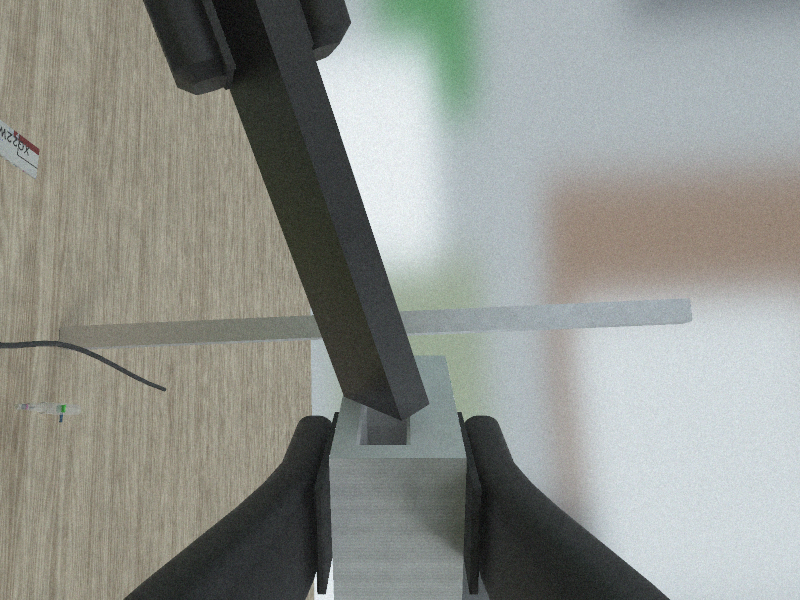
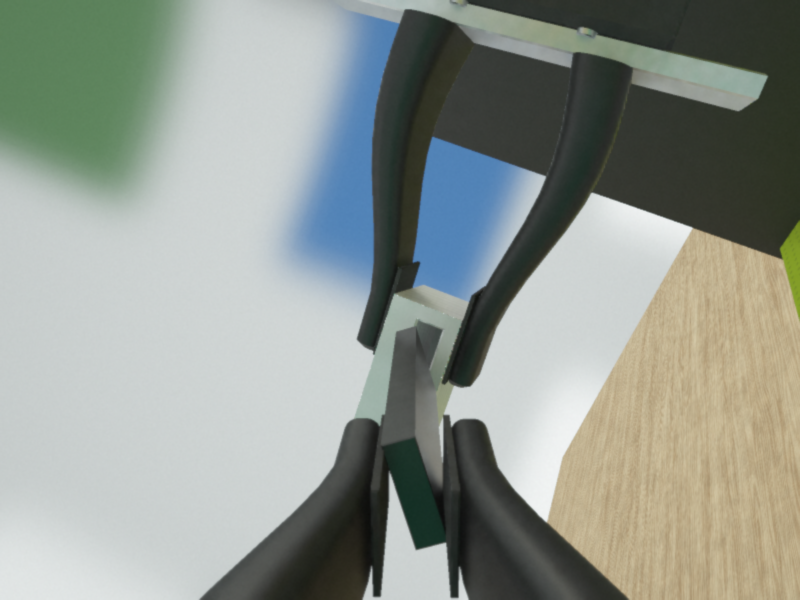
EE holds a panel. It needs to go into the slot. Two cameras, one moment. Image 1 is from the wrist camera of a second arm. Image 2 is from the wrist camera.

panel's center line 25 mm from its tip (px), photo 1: [339, 272]
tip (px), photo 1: [384, 400]
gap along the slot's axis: 2.5 mm
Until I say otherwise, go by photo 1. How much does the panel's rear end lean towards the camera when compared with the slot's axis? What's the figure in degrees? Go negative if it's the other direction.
0
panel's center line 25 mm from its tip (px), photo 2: [415, 391]
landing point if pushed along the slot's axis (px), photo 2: [418, 359]
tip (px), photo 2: [416, 361]
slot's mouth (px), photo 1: [384, 412]
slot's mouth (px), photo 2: [418, 360]
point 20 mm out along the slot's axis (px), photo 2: [396, 375]
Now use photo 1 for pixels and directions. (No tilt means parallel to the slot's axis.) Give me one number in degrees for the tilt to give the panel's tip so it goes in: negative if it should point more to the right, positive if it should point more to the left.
+18°
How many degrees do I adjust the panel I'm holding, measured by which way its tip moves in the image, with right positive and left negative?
-18°
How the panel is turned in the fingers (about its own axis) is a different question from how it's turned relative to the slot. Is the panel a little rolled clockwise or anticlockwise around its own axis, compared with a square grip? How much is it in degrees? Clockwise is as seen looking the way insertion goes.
anticlockwise, 16 deg
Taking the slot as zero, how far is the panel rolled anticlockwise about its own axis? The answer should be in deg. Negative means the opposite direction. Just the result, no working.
35
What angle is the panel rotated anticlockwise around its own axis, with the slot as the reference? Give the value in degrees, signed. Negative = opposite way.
35
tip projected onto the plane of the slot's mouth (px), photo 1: [384, 413]
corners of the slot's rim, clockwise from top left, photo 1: [366, 387], [406, 387], [407, 443], [359, 443]
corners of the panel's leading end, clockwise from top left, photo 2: [396, 331], [415, 325], [435, 390], [416, 395]
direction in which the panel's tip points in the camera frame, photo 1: [0.30, 0.92, 0.26]
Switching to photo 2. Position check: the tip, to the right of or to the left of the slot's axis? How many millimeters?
right, 0.2 mm
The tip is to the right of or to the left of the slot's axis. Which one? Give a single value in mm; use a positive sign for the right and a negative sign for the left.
0.2
